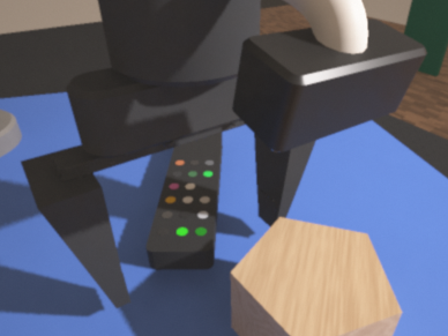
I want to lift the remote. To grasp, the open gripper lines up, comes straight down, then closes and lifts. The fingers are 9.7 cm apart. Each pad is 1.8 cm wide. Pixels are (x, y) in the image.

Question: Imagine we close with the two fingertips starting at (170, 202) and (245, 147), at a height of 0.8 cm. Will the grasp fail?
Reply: Yes.
